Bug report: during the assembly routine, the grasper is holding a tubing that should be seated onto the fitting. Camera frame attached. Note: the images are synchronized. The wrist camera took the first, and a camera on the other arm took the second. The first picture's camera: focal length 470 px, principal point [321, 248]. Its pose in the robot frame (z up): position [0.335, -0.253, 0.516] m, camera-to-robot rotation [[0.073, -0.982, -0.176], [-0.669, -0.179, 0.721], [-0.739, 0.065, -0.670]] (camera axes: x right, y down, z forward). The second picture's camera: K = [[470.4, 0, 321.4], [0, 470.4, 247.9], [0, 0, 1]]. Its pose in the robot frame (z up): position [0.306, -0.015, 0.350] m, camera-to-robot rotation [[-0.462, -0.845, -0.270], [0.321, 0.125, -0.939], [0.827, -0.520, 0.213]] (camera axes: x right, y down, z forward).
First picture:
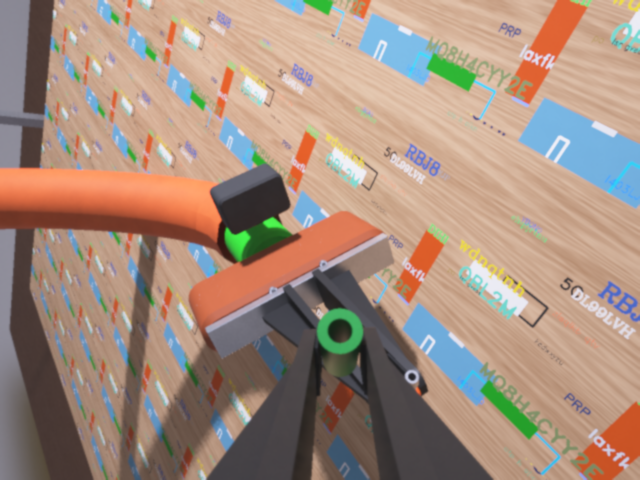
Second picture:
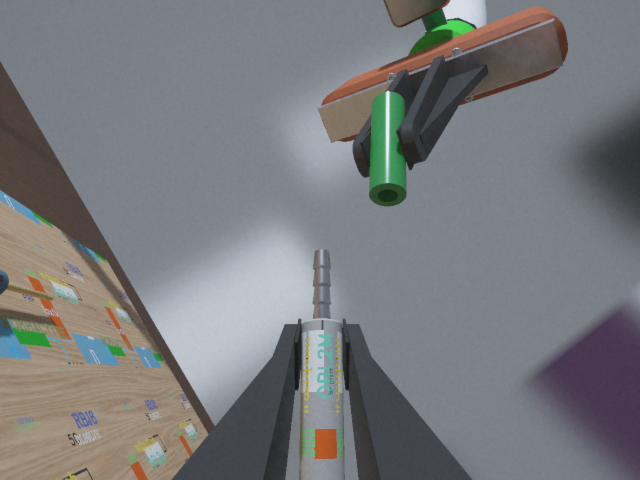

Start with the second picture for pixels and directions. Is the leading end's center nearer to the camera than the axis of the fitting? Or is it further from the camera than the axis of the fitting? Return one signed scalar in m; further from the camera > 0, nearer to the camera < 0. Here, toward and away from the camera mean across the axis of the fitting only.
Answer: -0.013
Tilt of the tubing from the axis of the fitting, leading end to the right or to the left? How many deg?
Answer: 4° left
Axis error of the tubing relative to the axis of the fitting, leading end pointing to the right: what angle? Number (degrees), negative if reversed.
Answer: -4
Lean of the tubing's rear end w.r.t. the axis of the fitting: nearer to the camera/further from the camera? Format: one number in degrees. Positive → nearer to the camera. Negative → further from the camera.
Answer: -9
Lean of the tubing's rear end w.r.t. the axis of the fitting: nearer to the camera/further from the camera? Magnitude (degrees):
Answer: 9° further
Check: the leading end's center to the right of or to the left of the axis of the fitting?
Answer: Right
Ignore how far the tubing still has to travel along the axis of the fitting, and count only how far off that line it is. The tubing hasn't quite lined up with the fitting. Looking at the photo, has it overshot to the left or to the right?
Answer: It has overshot to the right.
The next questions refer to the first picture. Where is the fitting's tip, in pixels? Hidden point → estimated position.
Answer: [412, 376]
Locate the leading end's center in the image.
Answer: [340, 359]
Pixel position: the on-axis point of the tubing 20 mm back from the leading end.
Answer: [340, 347]
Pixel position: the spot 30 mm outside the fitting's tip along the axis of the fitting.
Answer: [423, 345]
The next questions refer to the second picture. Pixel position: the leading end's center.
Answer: [387, 195]
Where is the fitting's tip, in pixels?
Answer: [321, 251]
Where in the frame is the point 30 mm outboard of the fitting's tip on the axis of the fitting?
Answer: [321, 174]
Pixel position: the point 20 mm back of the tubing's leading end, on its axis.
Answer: [387, 148]
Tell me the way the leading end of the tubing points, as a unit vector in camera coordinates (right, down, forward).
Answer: [-0.08, 0.85, -0.52]
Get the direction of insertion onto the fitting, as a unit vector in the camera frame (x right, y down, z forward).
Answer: [0.00, 0.92, -0.38]
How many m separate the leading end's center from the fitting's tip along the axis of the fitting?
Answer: 0.013 m
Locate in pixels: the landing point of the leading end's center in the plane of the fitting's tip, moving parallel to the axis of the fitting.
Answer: [389, 233]
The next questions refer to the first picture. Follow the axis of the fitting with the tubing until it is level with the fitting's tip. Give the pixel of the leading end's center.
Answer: [340, 371]
